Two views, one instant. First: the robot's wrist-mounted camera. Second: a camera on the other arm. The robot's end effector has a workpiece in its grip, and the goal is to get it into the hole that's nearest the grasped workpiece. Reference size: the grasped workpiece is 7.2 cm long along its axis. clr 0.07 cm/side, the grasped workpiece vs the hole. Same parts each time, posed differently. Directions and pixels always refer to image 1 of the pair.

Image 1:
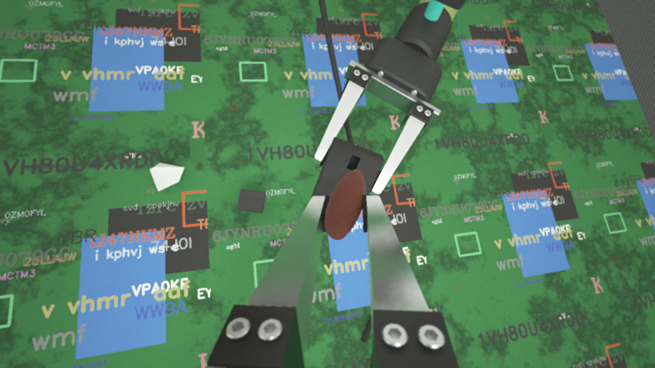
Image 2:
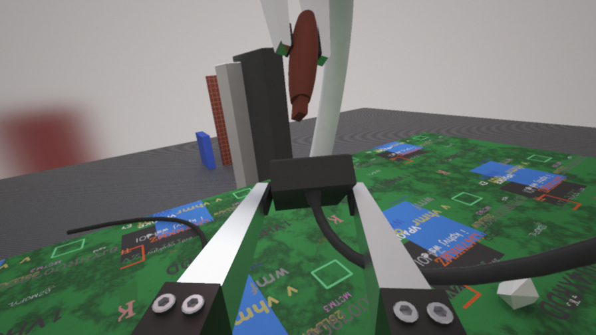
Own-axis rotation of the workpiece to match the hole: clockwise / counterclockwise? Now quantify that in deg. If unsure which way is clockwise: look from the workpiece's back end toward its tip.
Clockwise, 23°
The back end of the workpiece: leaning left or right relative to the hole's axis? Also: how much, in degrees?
Left, 9°
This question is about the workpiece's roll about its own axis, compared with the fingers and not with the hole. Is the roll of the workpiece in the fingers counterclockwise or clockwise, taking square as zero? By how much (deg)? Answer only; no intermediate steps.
0°
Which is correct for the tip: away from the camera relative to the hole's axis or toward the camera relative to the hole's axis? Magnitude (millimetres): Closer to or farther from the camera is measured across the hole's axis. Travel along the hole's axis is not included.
Away, 0.6 mm
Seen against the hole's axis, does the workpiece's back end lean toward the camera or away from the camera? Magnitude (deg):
Toward, 4°
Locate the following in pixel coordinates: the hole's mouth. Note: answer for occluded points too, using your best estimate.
[353, 163]

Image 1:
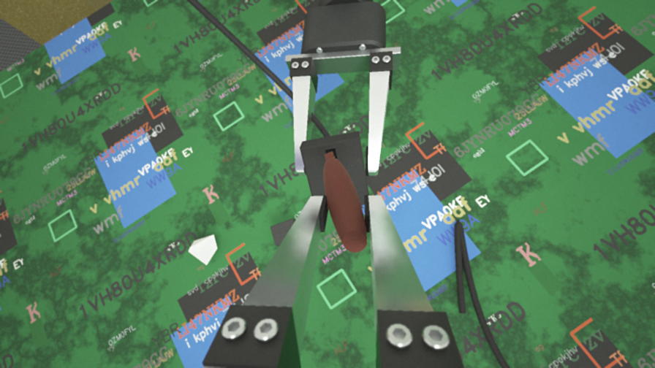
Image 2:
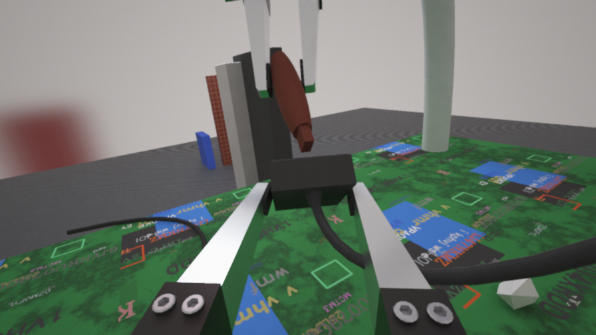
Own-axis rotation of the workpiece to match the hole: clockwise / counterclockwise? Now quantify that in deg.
Clockwise, 10°
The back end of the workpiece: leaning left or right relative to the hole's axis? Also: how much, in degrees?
Right, 11°
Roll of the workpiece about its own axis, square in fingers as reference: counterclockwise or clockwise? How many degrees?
Counterclockwise, 16°
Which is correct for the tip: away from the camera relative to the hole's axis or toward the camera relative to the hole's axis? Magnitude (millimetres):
Toward, 1.8 mm
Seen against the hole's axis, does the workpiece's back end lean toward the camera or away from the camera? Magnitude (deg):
Away, 9°
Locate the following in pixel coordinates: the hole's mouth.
[331, 157]

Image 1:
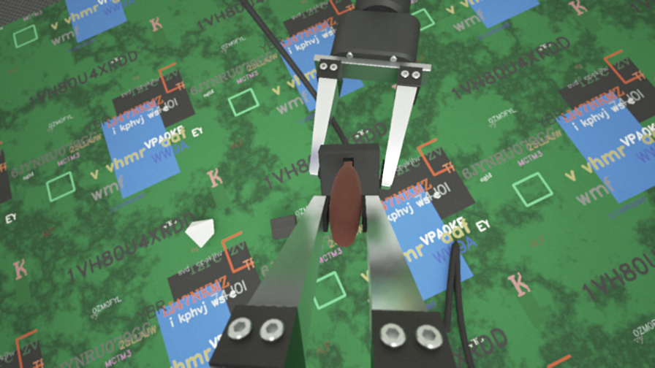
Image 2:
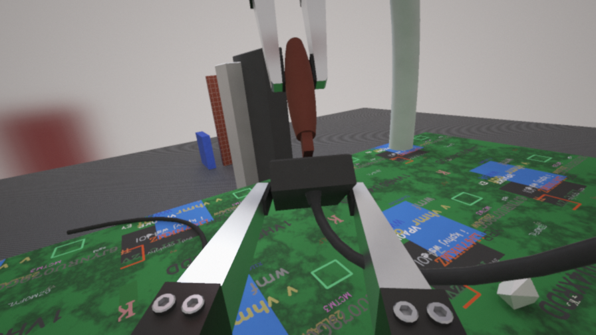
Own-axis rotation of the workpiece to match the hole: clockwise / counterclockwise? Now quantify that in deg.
0°
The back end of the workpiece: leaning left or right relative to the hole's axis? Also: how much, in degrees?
0°
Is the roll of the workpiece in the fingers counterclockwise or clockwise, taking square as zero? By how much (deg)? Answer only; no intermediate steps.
0°
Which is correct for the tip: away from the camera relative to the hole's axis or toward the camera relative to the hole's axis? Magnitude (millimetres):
0.0 mm
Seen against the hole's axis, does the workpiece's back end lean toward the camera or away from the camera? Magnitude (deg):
0°
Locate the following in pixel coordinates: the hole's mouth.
[348, 165]
